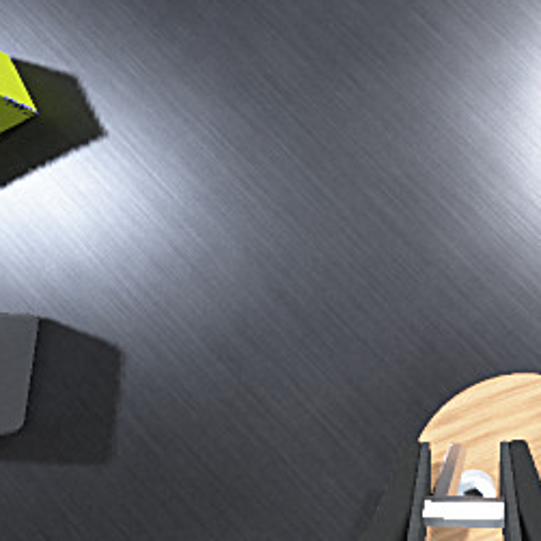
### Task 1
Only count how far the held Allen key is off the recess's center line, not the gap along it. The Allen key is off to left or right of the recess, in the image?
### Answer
Left
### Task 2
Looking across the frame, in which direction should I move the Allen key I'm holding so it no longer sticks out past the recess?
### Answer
To the right.
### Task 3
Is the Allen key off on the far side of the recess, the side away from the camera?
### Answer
No
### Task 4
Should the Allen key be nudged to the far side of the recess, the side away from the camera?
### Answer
Yes
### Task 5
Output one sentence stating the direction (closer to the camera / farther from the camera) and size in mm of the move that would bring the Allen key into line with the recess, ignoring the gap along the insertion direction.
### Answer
Move it 14.8 mm farther from the camera.
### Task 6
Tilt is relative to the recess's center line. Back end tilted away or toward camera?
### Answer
away
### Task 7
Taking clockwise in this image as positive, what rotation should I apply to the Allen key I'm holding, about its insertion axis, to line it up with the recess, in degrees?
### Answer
-19.9°
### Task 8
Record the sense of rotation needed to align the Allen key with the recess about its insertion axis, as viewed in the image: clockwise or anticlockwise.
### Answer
anticlockwise
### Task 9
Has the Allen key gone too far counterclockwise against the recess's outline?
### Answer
No
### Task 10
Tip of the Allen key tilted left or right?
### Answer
Right
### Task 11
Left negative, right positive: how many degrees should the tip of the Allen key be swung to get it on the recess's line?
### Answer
-2.1°
